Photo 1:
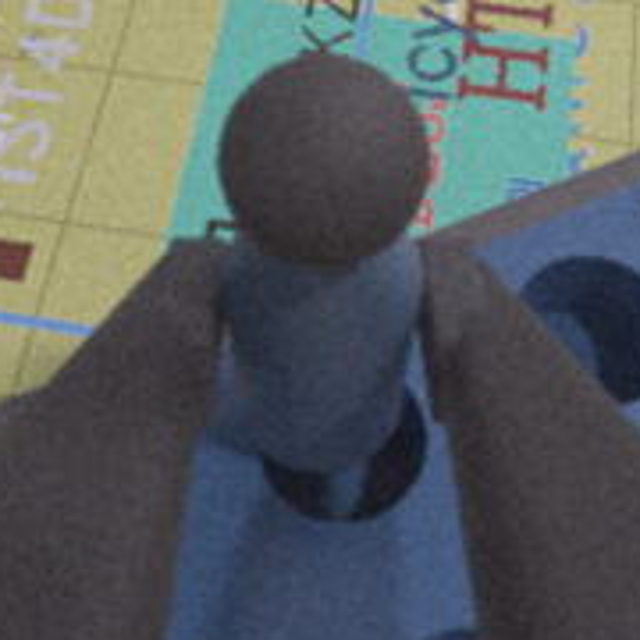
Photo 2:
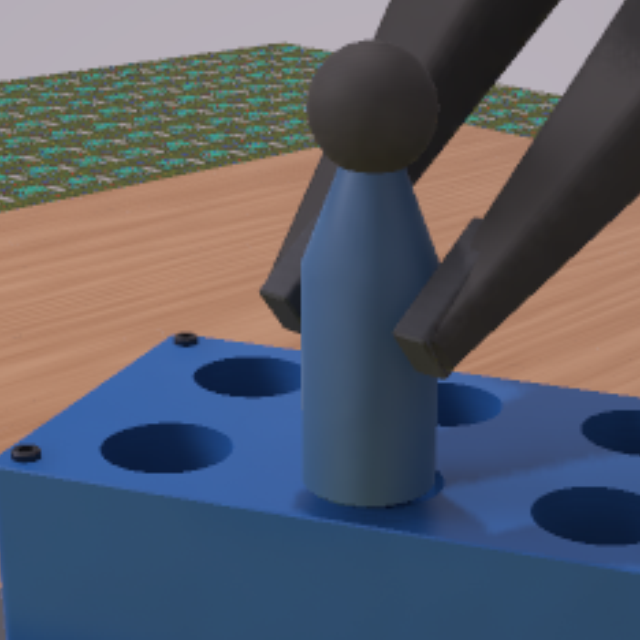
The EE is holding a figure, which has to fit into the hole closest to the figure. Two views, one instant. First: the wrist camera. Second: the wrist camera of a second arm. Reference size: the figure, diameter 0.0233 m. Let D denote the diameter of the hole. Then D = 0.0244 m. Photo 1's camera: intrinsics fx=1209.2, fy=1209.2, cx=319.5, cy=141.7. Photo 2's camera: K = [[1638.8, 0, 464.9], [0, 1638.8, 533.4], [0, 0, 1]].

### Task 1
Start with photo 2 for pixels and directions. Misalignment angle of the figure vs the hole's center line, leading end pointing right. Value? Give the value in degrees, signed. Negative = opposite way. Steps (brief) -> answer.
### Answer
Leading end at (368, 480)
50 mm back along its center line: (371, 198)
If it were straight, that would be at (374, 198)
The difference has a component of 2.6 px left
At about 6.17 px/mm, that's 2.6 / 6.17 = 0.4 mm
Its upper end leans asin(0.4 / 50) = 0° that way
Final answer: 0
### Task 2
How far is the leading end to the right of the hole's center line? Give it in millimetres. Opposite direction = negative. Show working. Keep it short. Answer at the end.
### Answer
Leading end at (368, 480), hole at (376, 480)
Gap along the axis ≈ 2.6 mm
Pushed straight in, it lands at (368, 494)
Its miss has a component of 7.8 px left
Scale that way ≈ 5.63 px/mm
Offset = 7.8 / 5.63 = 1.4 mm
Final answer: -1.4
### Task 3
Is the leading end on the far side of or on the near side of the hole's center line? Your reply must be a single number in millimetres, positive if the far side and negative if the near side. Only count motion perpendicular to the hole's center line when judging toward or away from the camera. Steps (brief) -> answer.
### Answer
Photo 2: leading end at (368, 480), hole at (376, 480)
Photo 1: leading end at (320, 391), hole at (342, 436)
Let g be the gap along the axis, d the offset away from photo 2's camera, and s the offset to the right in photo 2
s ≈ -1.4 mm
In photo 2 it looks -0.1 mm out along the axis: 0.92 g + 0.4 d = -0.1
In photo 1 it looks 5.9 mm out along the axis: 0.3 g - 0.67 d - 0.68 s = 5.9
Solving: g = 2.6 mm, d = -6.2 mm
Final answer: -6.2
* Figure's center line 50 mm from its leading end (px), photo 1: (322, 229)
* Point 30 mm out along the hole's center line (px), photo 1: (346, 359)
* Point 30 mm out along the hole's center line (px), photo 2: (380, 320)
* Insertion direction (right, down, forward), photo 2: [-0.04, 0.90, 0.43]
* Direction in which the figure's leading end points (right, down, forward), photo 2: [-0.03, 0.90, 0.43]
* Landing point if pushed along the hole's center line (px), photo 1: (320, 398)
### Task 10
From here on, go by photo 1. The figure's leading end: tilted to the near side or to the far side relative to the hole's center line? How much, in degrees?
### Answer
0°
